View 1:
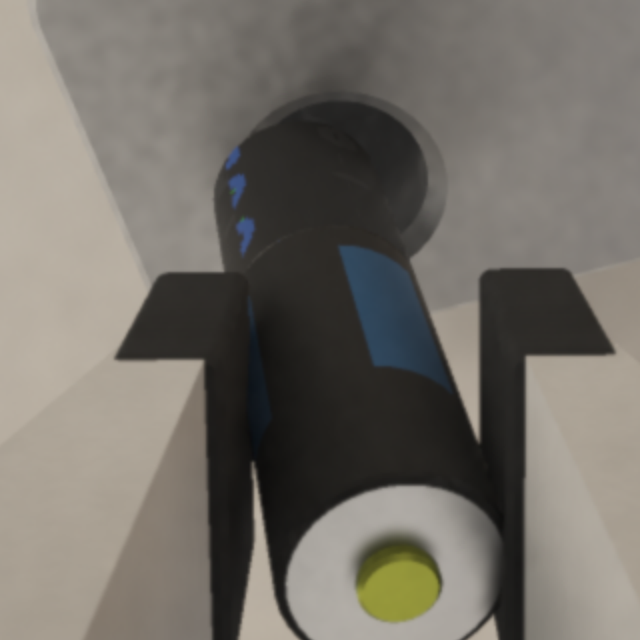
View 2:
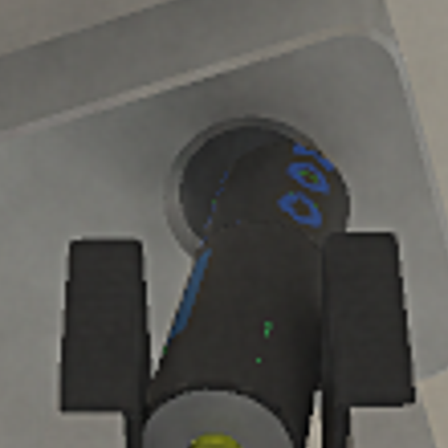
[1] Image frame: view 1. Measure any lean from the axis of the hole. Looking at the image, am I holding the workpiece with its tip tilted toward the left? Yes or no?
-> Yes
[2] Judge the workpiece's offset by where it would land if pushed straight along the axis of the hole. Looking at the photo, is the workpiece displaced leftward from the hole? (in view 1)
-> Yes
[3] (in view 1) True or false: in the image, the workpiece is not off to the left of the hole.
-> False
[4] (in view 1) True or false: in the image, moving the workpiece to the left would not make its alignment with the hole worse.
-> False
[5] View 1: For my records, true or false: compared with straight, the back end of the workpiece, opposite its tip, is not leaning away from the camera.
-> True
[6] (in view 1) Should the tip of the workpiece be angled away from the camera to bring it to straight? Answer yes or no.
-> no
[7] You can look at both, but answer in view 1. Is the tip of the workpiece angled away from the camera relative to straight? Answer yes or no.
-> yes
